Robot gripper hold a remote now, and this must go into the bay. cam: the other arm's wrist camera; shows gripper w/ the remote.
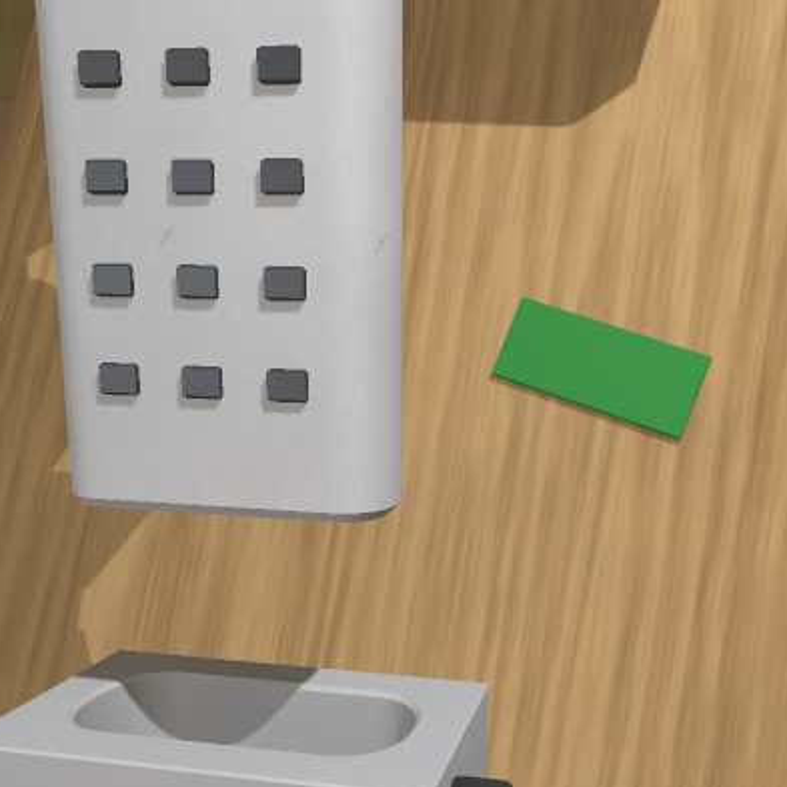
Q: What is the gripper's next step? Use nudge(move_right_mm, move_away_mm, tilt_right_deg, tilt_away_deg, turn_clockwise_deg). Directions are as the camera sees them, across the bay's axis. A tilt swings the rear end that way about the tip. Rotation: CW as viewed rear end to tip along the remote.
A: nudge(0.0, 0.0, 0, 0, 0)
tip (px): [239, 505]
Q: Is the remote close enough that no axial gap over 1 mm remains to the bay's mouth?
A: no
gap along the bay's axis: 29.8 mm
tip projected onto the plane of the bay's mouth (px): [247, 709]
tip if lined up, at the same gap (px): [239, 505]
